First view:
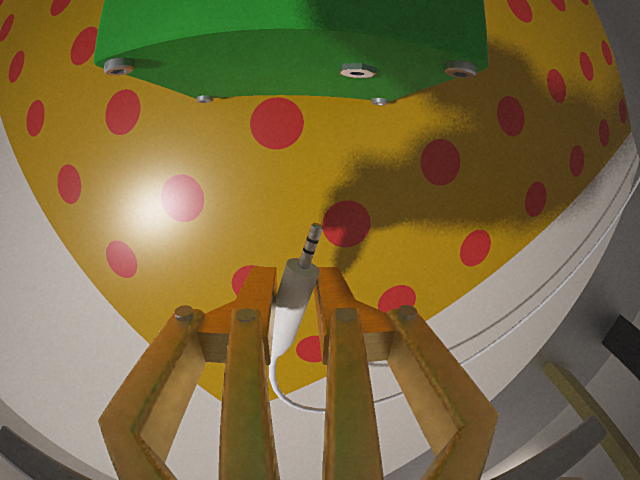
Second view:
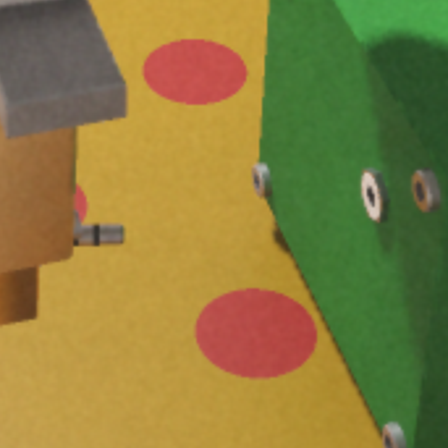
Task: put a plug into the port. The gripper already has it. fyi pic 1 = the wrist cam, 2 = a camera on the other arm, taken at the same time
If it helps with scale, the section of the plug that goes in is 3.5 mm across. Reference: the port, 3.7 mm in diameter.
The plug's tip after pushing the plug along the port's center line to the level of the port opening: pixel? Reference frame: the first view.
[323, 75]

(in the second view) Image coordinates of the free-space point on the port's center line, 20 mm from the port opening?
[258, 218]

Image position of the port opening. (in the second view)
[371, 195]

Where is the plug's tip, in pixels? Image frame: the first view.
[317, 224]

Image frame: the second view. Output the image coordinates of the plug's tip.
[124, 234]

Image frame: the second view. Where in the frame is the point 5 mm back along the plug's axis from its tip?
[94, 234]

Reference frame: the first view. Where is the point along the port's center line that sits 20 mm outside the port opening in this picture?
[353, 151]

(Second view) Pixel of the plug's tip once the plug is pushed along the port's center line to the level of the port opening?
[352, 189]

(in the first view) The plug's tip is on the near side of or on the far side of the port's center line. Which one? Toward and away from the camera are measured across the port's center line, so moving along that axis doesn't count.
Far side

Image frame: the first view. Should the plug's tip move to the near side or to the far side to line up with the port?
Near side

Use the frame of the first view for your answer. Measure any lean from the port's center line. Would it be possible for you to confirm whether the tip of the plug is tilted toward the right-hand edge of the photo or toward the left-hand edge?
It is tilted toward the right-hand edge.

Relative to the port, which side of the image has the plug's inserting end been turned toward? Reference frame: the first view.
Right

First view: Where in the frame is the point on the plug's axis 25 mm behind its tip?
[293, 296]

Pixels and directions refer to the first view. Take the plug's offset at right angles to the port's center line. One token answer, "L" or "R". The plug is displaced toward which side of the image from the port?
L

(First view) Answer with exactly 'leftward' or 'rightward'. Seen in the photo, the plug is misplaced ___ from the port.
leftward

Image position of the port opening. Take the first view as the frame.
[357, 73]
